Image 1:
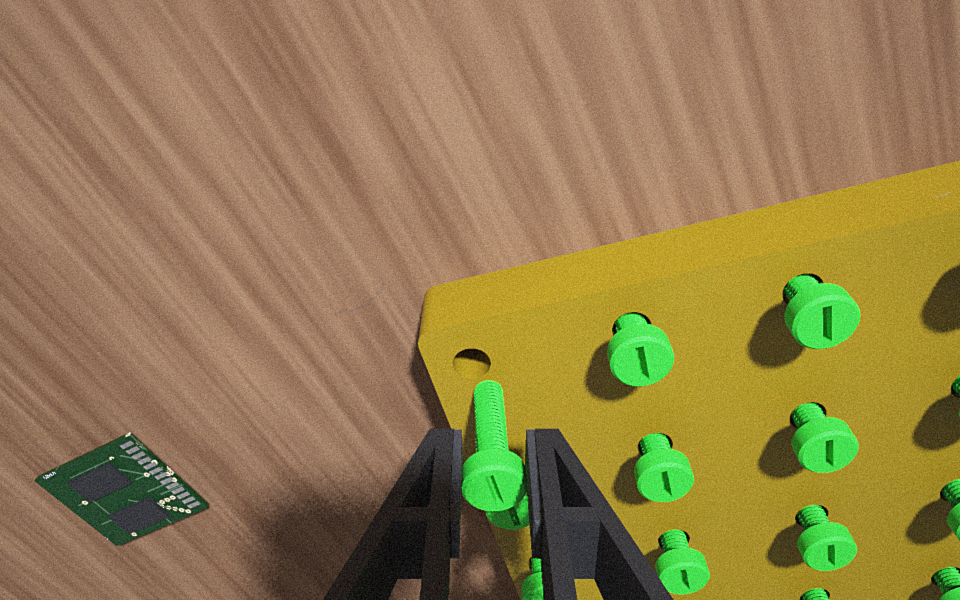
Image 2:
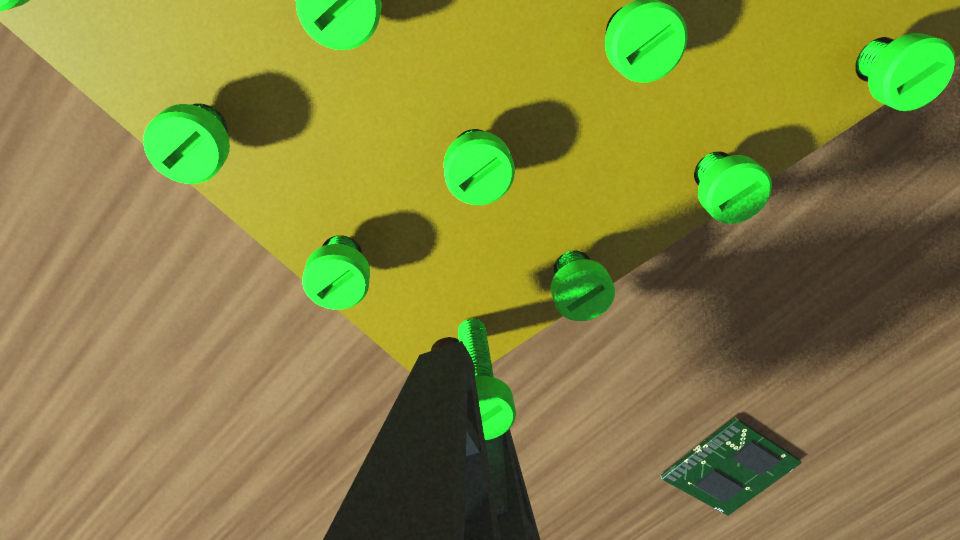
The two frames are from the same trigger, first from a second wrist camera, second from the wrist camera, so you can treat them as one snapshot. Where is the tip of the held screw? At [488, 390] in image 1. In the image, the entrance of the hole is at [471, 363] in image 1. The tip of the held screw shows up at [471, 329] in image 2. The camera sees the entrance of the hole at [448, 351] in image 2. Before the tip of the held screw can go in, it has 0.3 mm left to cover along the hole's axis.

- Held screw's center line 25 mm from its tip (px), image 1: [494, 484]
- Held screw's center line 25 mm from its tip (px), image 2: [482, 412]
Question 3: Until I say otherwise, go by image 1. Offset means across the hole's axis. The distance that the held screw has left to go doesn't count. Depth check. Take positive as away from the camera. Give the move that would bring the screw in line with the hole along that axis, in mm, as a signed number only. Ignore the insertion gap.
-6.7
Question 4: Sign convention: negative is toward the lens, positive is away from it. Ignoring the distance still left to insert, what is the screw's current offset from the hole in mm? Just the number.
6.7
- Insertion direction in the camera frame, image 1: [0.00, -0.54, 0.84]
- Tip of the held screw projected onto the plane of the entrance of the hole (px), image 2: [471, 328]
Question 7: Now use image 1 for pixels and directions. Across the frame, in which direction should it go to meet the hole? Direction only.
left
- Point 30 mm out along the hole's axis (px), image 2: [457, 462]
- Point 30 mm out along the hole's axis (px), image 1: [469, 476]
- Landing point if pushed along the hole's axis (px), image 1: [488, 390]
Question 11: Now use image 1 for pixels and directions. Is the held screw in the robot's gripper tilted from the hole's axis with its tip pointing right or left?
Left
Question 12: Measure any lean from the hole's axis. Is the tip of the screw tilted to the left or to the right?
The tip is tilted to the left.
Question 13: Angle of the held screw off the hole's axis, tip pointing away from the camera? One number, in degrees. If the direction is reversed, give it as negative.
0
